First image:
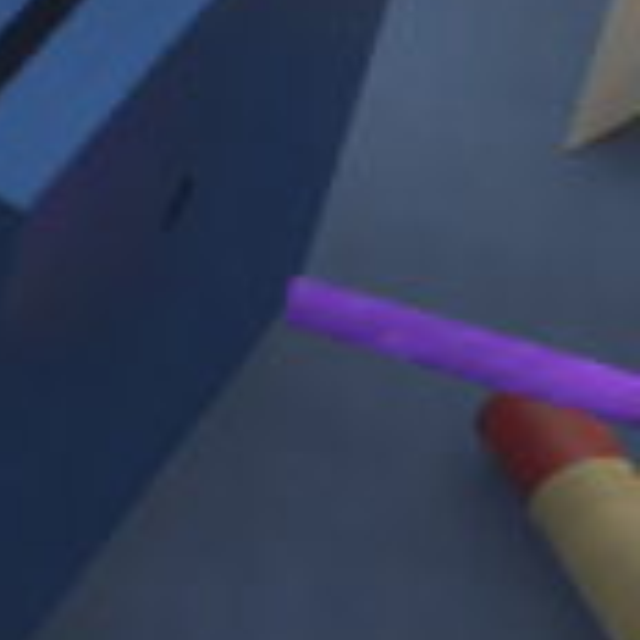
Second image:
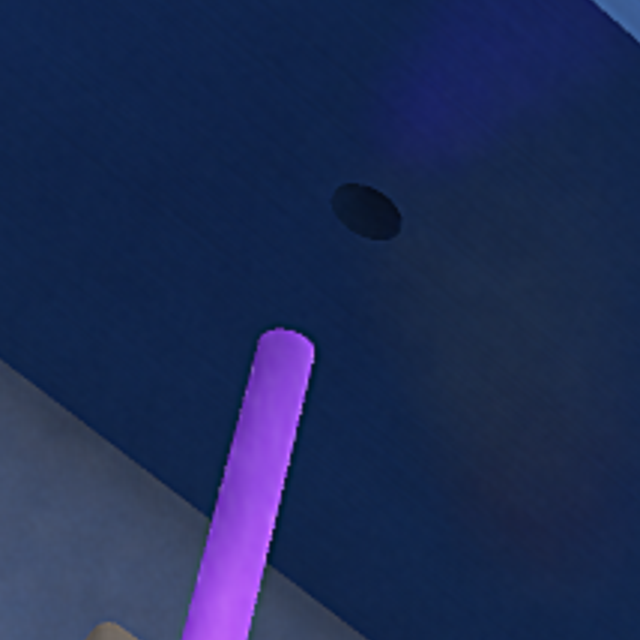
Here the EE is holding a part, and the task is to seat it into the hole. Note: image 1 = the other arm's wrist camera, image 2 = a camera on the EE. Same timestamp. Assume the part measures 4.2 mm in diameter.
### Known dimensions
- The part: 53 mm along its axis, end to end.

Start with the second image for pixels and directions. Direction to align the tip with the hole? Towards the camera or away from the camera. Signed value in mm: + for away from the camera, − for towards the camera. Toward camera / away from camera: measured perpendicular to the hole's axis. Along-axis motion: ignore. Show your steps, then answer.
The second image: tip at (286, 347), hole at (366, 212)
The first image: tip at (290, 301), hole at (177, 205)
Let g be the gap along the axis, d the offset away from the second image's camera, and s the offset to the right in the second image
s ≈ -0.1 mm
In the second image it looks 11.4 mm out along the axis: 0.79 g + 0.62 d = 11.4
In the first image it looks 11.3 mm out along the axis: 0.98 g + 0.17 d + 0.1 s = 11.3
Solving: g = 10.7 mm, d = 4.7 mm
Answer: -4.7

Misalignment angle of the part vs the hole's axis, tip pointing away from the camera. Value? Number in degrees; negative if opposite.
5

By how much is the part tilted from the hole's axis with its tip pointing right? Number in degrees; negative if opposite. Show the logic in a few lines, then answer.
Tip at (286, 347)
20 mm back along its center line: (229, 577)
If it were straight, that would be at (163, 561)
The difference has a component of 65.0 px right
At about 14.76 px/mm, that's 65.0 / 14.76 = 4.4 mm
Its back end leans asin(4.4 / 20) = 13° that way, so its tip points left
Answer: -13

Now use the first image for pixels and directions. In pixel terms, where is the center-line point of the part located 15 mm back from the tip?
(478, 356)

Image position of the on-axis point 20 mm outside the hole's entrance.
(404, 329)

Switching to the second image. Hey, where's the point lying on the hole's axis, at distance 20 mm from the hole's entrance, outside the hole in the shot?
(251, 413)

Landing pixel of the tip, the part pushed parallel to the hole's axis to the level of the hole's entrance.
(345, 246)

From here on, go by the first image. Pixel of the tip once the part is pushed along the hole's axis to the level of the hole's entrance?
(172, 236)
